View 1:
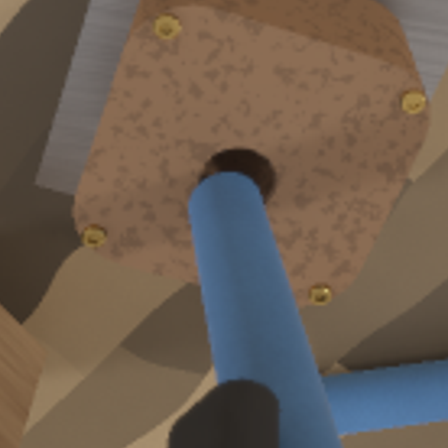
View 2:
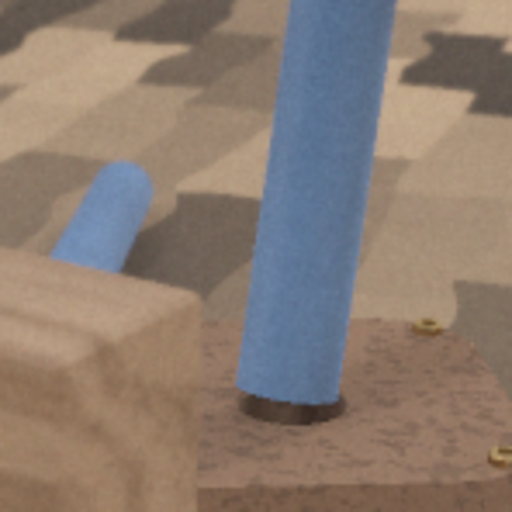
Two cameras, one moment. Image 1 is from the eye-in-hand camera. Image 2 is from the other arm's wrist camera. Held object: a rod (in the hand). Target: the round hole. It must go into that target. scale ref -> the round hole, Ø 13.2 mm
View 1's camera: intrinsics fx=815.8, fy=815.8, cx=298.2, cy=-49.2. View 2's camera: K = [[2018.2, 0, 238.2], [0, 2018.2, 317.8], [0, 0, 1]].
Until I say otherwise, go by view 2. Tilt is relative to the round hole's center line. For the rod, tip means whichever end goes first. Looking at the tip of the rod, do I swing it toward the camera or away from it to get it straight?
Away
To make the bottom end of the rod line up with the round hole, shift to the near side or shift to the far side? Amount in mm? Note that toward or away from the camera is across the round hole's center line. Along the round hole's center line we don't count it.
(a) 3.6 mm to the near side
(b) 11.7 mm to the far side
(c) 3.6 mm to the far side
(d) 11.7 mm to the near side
c
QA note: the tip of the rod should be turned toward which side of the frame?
Right
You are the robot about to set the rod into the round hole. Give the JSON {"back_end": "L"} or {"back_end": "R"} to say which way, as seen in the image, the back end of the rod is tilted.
{"back_end": "R"}
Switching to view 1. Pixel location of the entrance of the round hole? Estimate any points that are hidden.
[238, 180]
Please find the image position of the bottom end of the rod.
[225, 205]
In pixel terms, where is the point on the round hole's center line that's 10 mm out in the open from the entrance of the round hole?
[236, 217]
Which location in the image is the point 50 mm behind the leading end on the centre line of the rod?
[280, 431]
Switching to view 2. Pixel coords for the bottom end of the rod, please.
[286, 391]
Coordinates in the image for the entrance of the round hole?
[291, 403]
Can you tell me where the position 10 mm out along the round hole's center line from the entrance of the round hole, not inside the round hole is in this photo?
[294, 330]
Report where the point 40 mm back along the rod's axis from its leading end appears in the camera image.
[332, 75]
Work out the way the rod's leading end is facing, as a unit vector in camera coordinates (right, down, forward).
[-0.14, 0.98, 0.16]
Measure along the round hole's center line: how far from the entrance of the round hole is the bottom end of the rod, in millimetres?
3.1 mm
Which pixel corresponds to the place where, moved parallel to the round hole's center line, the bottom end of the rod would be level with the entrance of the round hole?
[285, 413]
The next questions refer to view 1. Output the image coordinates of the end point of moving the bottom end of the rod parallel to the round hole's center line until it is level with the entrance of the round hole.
[225, 193]
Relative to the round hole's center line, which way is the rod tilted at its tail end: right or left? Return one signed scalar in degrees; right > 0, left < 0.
10
